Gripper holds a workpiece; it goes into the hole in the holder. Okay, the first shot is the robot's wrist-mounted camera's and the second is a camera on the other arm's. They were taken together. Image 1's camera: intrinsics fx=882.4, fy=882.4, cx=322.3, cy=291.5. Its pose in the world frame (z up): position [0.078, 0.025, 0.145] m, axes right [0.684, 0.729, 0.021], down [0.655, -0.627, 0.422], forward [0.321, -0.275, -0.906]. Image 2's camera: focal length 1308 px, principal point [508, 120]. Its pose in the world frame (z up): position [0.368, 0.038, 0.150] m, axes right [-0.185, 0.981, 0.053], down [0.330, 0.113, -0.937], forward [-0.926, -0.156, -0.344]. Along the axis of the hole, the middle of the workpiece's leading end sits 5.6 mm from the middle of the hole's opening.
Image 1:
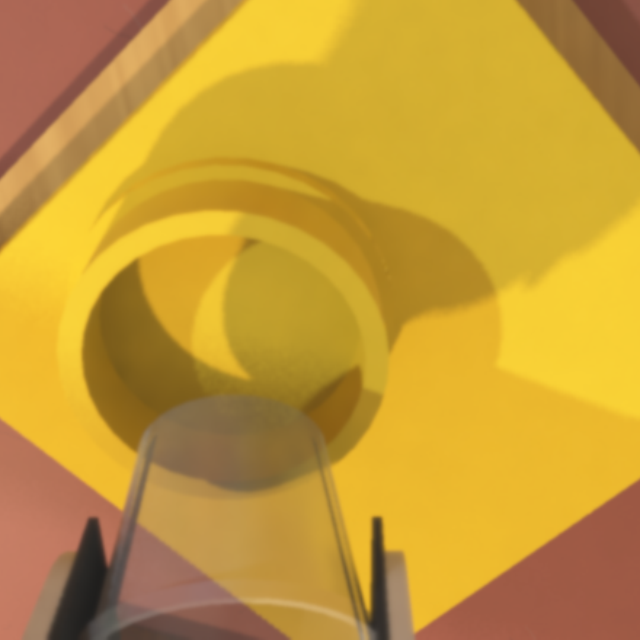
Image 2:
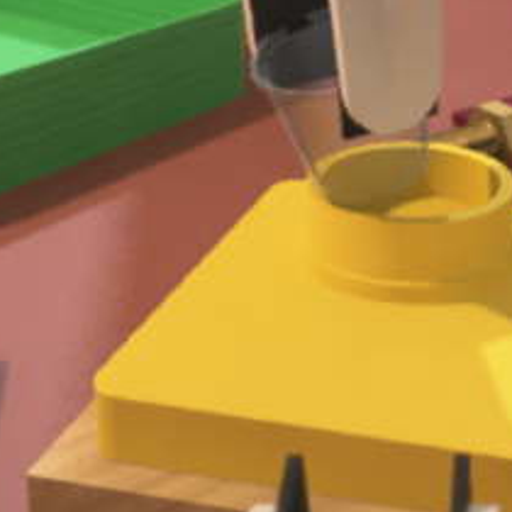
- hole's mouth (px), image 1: [224, 366]
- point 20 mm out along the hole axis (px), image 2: [414, 92]

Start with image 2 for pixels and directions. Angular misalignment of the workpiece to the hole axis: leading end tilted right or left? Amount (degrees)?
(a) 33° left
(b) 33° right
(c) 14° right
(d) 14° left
c

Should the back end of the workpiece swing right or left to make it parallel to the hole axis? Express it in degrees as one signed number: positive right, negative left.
14
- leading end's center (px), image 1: [233, 454]
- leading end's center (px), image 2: [372, 166]
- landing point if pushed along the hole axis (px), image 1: [235, 431]
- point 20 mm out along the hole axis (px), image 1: [210, 452]
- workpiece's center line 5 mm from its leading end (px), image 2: [367, 147]
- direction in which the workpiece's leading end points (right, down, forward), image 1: [-0.07, -0.69, 0.72]
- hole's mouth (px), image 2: [411, 179]
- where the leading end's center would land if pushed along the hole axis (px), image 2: [372, 191]

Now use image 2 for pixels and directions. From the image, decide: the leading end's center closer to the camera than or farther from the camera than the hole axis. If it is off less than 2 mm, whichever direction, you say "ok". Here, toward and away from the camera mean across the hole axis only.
closer

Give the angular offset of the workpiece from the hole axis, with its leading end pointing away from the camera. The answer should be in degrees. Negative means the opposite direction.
13

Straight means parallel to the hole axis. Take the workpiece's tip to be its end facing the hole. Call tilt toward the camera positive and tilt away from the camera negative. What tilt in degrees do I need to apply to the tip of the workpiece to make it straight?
+13°
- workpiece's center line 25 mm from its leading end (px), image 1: [233, 631]

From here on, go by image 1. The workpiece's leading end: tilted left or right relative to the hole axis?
left
